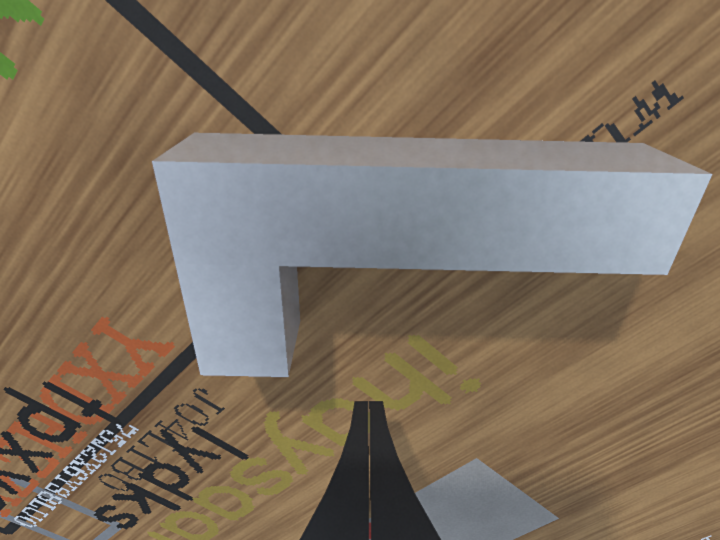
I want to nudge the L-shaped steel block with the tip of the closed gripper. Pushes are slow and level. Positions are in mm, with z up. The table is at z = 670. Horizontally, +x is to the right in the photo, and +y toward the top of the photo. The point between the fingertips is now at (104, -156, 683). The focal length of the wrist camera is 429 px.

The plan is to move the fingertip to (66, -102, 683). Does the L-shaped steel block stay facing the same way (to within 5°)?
No
